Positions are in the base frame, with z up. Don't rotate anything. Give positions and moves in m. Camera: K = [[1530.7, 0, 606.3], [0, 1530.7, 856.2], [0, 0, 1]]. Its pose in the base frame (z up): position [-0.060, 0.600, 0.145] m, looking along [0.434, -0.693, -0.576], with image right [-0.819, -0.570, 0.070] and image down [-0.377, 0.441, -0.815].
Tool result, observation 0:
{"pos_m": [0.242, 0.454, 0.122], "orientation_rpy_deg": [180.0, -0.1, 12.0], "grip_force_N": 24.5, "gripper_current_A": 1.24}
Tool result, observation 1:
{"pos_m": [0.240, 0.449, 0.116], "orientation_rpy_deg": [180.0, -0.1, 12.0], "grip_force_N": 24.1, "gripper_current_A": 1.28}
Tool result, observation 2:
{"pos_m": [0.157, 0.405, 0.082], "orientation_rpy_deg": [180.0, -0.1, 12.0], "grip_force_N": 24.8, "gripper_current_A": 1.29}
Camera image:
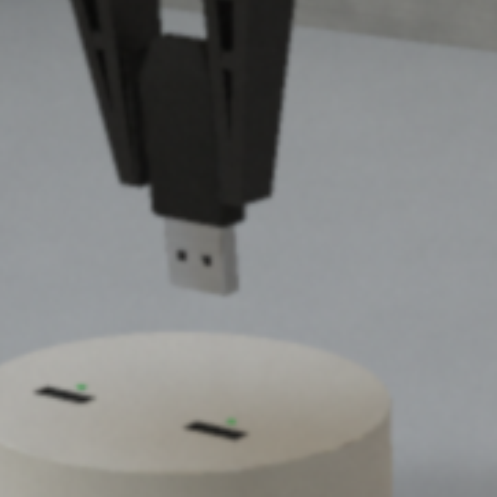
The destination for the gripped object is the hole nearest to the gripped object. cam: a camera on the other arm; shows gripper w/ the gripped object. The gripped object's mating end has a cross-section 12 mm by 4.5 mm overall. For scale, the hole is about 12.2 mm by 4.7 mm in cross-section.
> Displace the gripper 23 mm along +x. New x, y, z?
[0.180, 0.405, 0.082]
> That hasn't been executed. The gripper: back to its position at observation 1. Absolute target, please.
[0.240, 0.449, 0.116]
